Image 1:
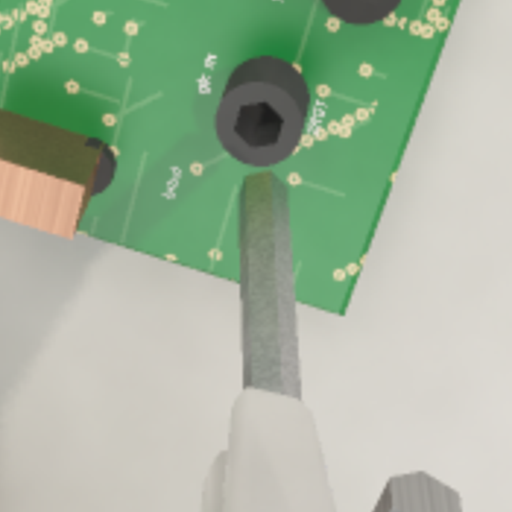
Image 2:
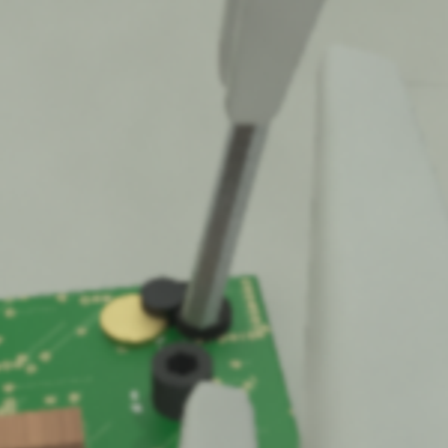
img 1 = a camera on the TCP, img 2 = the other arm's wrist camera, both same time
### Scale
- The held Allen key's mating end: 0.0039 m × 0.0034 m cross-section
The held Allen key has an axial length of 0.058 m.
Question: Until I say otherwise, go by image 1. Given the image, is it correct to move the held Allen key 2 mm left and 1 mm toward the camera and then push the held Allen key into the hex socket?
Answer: Not yet. Swing the held Allen key's tail end 10 degrees left and 5 degrees toward the camera, pivoting on its tip. Then make that move, and guide it straight in.
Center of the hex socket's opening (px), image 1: [258, 125]
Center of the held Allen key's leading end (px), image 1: [262, 190]
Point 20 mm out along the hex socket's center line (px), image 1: [224, 237]
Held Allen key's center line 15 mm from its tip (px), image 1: [268, 305]
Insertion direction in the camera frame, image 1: [0.13, -0.60, 0.79]
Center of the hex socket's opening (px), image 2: [182, 363]
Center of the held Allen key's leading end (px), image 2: [198, 316]
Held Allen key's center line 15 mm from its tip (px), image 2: [226, 213]
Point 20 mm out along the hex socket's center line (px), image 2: [180, 224]
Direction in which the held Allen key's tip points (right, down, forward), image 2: [-0.21, 0.67, 0.71]
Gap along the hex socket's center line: 8 mm
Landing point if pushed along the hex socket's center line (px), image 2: [198, 370]
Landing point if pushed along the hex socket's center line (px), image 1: [274, 146]
